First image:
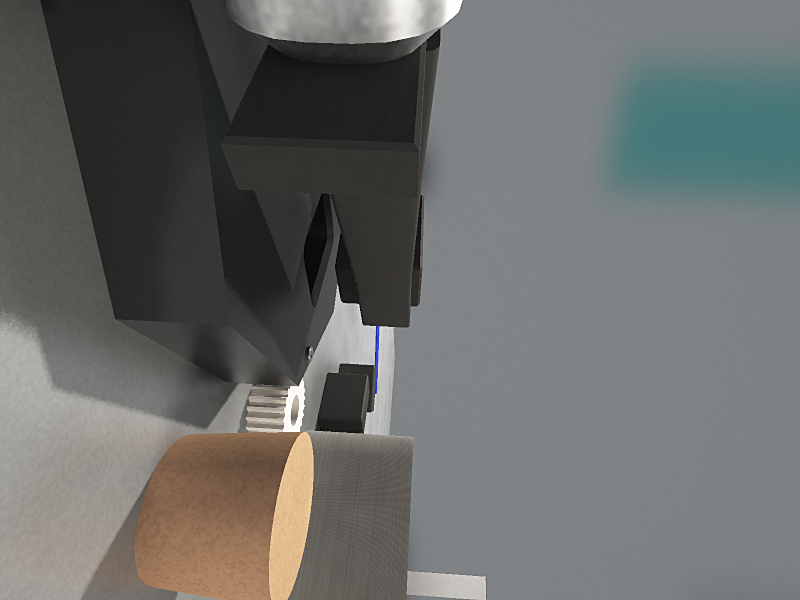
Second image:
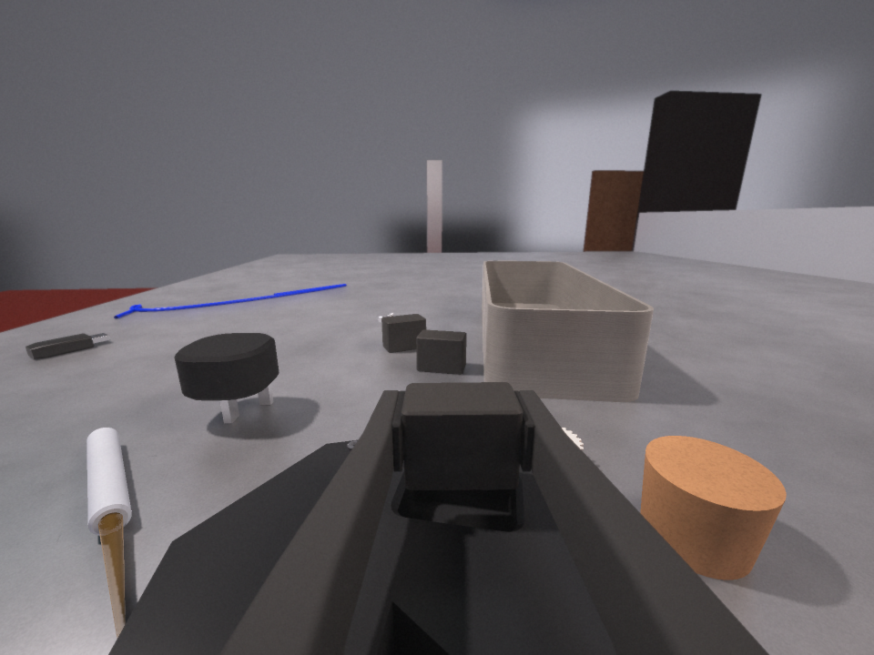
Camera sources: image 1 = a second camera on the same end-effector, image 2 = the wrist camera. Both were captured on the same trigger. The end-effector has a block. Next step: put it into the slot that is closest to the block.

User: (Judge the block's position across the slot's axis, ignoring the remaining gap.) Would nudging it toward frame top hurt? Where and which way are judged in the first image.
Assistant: No

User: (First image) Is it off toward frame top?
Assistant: No
